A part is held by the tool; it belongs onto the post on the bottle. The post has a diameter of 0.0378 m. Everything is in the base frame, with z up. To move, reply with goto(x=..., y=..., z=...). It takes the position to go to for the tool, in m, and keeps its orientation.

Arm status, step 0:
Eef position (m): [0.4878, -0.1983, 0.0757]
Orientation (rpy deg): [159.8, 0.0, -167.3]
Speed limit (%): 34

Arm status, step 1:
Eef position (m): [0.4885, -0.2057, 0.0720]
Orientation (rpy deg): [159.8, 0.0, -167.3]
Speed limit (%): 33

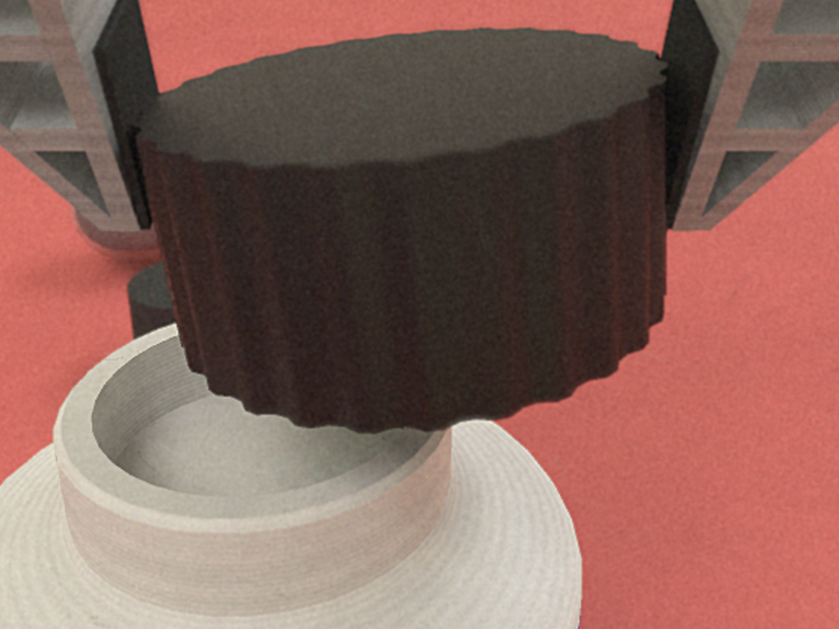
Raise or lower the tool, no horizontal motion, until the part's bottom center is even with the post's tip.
goto(x=0.4885, y=-0.2057, z=0.0613)

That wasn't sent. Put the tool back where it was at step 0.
goto(x=0.4878, y=-0.1983, z=0.0757)

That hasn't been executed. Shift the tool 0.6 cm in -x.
goto(x=0.4825, y=-0.2057, z=0.0720)
